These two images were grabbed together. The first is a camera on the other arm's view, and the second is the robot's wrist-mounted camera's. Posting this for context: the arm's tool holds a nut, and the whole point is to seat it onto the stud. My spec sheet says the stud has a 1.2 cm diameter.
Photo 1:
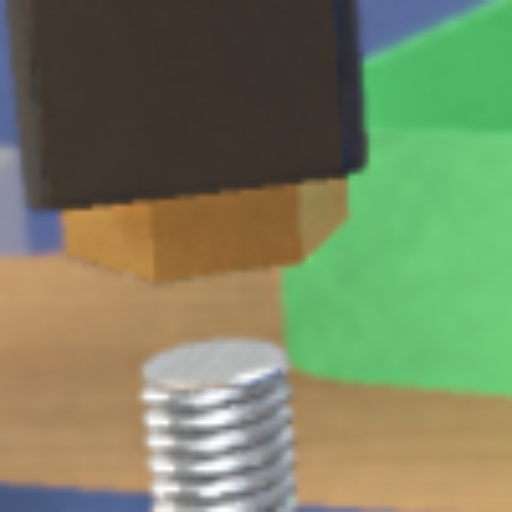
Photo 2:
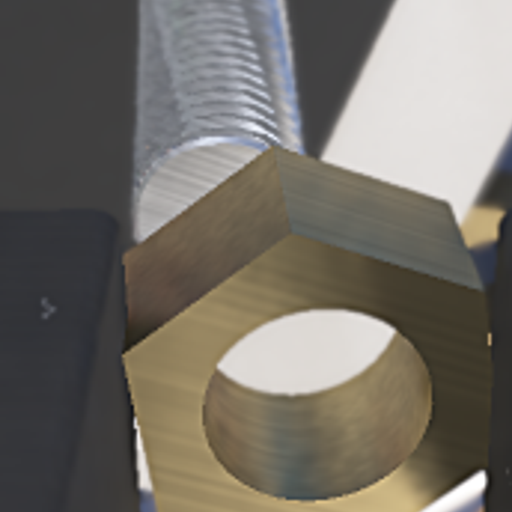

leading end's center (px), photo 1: (207, 240)
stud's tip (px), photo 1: (214, 360)
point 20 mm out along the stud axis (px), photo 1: (195, 112)
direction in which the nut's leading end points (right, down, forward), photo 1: [0.13, 0.88, 0.46]
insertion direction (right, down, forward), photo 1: [0.14, 0.90, 0.41]
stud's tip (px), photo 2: (222, 217)
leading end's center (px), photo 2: (297, 306)
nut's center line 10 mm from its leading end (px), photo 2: (318, 406)
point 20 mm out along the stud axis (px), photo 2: (230, 404)
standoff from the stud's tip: 11 mm
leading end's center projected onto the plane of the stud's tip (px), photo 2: (287, 214)
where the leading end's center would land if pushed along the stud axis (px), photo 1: (217, 375)

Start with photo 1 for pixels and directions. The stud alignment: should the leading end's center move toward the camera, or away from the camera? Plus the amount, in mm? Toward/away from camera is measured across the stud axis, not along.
4 mm away

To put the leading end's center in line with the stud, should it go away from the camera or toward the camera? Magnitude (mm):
4 mm away

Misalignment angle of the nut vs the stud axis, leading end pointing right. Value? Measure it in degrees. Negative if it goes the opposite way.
-1.1

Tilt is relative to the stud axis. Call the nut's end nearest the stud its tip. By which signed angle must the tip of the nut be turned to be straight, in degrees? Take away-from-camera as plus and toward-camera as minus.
-2.6°

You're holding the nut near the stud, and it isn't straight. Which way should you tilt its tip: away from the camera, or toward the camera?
toward
